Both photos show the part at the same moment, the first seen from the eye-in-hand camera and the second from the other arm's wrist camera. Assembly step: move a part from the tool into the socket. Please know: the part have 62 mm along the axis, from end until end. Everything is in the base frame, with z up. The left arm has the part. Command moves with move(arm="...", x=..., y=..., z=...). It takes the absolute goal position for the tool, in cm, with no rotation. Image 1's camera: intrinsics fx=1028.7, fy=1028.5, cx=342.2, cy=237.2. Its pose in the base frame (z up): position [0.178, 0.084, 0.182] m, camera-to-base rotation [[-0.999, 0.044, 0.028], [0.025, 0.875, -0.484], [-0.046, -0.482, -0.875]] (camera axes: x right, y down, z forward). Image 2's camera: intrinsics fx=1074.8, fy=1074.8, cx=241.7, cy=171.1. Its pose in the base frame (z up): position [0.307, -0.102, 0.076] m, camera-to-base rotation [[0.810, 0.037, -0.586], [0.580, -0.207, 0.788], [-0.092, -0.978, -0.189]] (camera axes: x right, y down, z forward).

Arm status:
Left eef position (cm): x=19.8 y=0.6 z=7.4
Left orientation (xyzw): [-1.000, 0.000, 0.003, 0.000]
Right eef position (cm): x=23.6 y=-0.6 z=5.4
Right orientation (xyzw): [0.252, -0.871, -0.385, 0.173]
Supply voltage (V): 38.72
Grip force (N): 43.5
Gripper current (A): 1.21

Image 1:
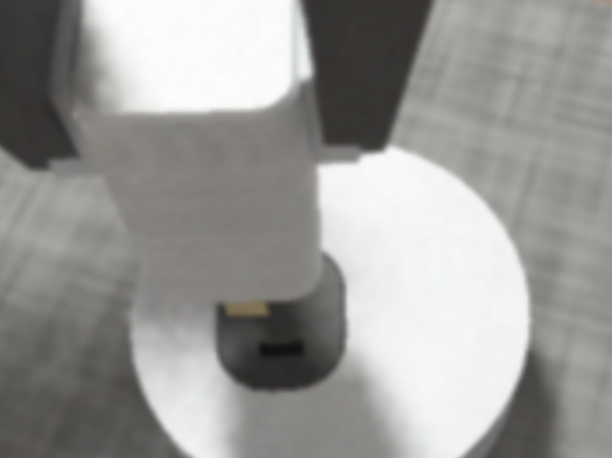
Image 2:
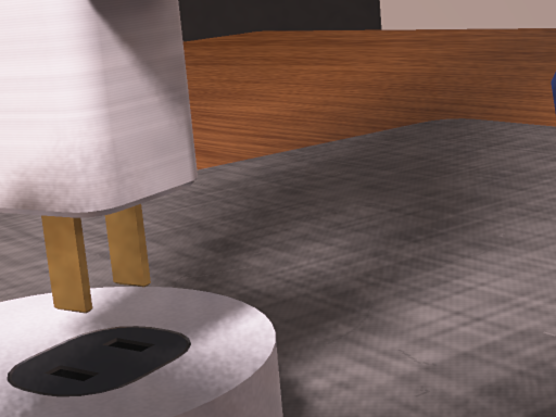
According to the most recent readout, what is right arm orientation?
[0.252, -0.871, -0.385, 0.173]
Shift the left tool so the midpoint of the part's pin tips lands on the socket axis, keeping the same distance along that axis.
move(arm="left", x=19.4, y=0.8, z=7.4)
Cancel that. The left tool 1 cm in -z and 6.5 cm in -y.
move(arm="left", x=19.8, y=-5.9, z=6.4)
